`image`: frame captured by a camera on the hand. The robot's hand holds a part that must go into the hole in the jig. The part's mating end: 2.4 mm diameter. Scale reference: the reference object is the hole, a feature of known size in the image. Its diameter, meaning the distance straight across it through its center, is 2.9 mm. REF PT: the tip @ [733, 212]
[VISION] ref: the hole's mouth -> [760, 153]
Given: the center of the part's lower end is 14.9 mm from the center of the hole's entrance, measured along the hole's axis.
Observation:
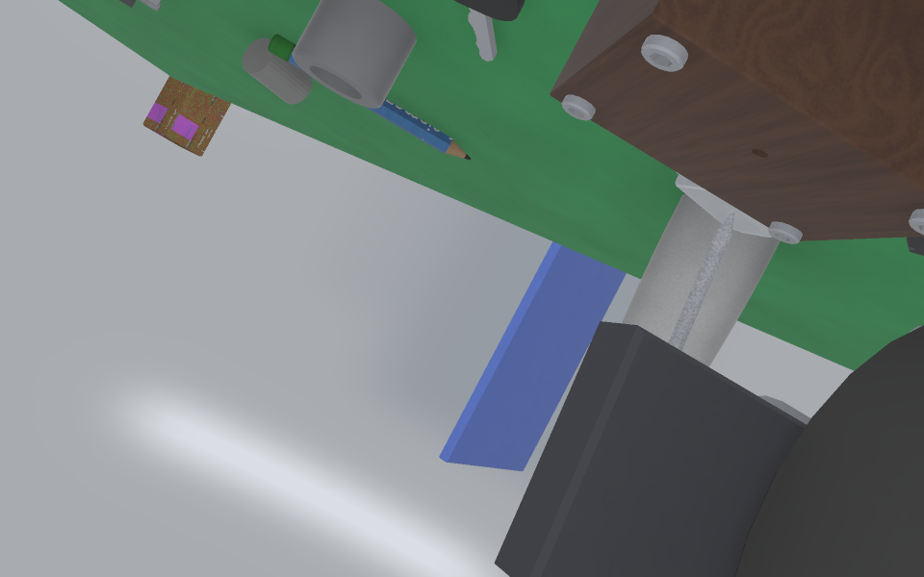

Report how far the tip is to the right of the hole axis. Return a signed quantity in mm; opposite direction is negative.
0.5
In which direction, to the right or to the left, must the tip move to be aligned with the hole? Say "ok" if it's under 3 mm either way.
ok
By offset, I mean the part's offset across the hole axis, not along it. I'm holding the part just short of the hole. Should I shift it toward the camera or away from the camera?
I should shift it away from the camera.
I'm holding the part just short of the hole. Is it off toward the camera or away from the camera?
It's off toward the camera.
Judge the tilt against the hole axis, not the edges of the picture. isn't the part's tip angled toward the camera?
yes
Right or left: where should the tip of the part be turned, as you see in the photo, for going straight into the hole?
right
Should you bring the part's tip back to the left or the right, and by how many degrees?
The right, 3.9°
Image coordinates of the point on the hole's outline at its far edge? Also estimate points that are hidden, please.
[758, 156]
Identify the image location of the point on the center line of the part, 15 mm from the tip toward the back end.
[693, 303]
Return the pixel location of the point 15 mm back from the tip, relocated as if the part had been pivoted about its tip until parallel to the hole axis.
[687, 301]
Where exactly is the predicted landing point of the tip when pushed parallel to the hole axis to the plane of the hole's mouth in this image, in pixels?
[778, 124]
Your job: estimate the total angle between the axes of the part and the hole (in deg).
19.2°
